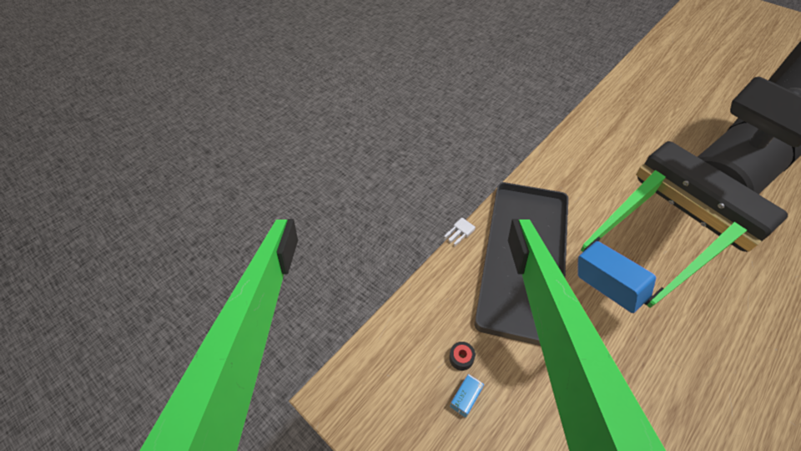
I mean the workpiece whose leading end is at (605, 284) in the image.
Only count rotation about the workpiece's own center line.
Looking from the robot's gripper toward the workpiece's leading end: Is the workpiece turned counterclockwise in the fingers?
no
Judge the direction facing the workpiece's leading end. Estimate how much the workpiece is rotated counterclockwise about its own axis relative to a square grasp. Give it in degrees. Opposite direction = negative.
15.6
